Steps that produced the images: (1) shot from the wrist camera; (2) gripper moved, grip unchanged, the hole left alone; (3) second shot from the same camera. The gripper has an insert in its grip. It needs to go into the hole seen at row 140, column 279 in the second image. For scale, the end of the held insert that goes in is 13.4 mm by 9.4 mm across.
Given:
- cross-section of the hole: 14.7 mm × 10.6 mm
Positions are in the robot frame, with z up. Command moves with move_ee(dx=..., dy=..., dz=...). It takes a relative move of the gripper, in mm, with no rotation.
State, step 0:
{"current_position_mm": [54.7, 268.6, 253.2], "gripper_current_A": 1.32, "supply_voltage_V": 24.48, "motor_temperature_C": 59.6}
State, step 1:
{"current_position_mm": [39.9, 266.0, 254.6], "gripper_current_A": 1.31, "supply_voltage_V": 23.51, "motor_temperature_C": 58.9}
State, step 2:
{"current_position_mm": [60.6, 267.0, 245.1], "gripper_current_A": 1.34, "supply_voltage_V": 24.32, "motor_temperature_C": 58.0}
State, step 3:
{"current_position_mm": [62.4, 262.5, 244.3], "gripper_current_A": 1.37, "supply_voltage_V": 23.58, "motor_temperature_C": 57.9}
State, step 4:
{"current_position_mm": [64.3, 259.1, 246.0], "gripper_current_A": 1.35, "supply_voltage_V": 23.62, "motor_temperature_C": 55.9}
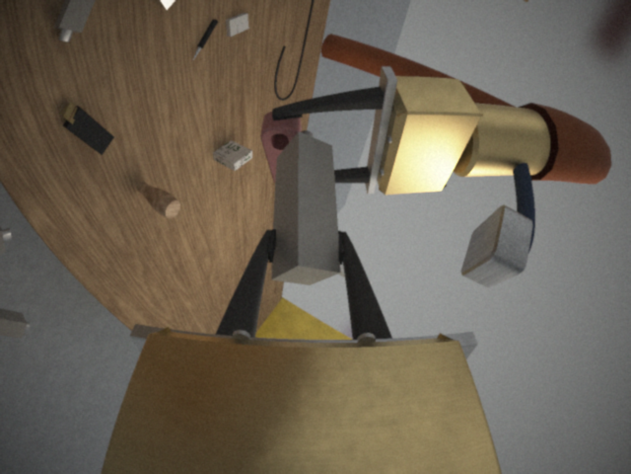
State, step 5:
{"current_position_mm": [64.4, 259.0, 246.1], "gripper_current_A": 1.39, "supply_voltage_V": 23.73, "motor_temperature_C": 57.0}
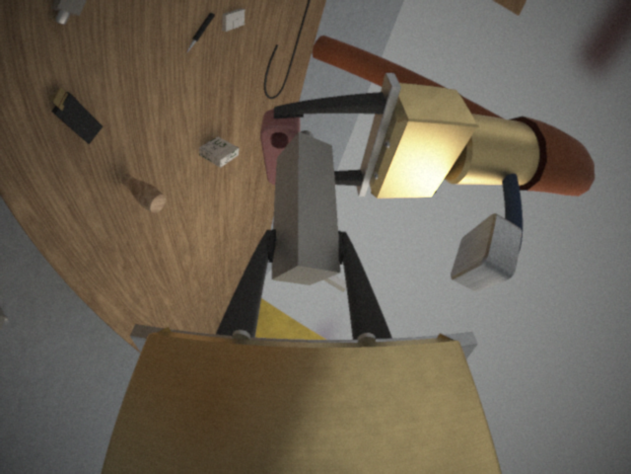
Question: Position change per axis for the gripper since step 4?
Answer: [0.1, -0.1, 0.1]
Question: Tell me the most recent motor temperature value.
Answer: 57.0 C
